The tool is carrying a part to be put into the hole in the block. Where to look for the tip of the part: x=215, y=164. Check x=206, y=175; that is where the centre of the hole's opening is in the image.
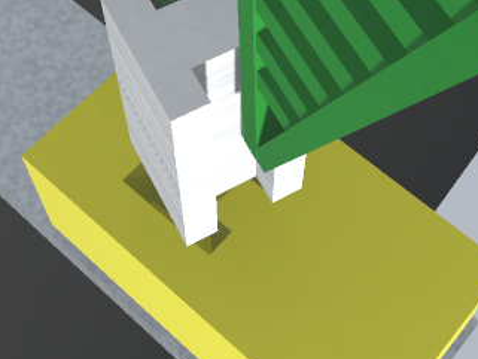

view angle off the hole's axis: 25 deg
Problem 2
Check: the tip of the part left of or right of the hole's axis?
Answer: right
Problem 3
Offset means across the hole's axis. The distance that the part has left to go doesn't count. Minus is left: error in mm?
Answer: 1.2 mm
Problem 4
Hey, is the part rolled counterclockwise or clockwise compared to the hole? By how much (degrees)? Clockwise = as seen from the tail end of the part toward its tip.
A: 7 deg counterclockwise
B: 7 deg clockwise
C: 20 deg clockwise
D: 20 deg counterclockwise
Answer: C
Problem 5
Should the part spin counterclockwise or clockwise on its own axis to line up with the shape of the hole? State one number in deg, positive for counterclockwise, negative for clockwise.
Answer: 20
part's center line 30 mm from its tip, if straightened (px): x=206, y=22
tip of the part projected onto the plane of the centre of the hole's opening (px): x=217, y=197
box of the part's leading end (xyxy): [136, 95, 294, 240]
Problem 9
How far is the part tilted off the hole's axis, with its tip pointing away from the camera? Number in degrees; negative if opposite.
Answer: 0
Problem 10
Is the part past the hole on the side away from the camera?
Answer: No
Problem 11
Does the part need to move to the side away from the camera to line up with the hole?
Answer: Yes
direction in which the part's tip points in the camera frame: [-0.02, 0.53, 0.85]
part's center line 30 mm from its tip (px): x=208, y=24
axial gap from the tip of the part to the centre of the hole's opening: 9.7 mm
